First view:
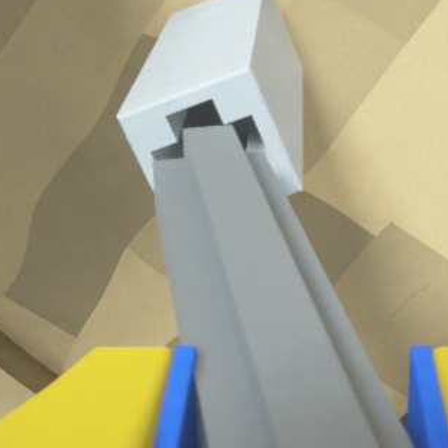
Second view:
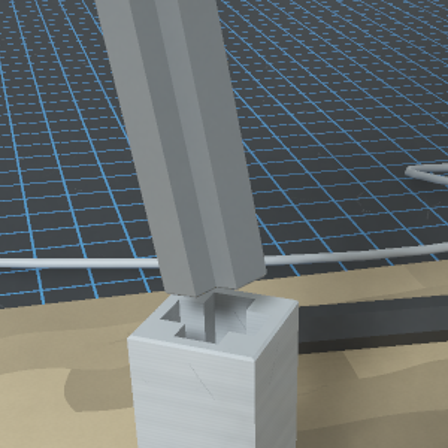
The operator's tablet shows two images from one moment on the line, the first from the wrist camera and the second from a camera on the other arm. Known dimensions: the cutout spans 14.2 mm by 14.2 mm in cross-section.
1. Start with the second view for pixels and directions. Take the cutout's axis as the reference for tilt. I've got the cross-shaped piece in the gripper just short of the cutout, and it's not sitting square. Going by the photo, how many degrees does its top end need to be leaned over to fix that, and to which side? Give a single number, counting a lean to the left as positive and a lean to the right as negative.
-9.8°
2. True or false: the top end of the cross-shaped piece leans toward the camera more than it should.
False
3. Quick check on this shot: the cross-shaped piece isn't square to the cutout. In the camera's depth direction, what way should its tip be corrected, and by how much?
Away from the camera, 8.7°
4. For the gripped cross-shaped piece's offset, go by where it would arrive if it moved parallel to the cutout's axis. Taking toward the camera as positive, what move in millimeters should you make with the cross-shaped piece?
1 mm
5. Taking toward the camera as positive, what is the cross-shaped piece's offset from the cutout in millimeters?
-1 mm
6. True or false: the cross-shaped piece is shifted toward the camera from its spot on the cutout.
False
